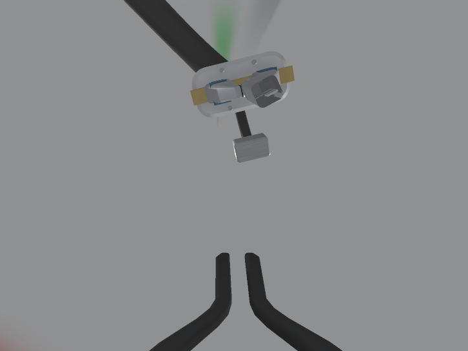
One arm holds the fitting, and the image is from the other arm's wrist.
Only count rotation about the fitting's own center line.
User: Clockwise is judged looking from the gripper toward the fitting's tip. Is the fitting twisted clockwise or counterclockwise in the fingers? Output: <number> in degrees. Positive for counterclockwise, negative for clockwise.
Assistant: -15

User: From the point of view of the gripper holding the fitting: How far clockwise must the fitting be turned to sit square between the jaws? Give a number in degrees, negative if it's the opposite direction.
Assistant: -15

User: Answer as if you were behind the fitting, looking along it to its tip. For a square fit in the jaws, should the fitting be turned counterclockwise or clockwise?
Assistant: counterclockwise
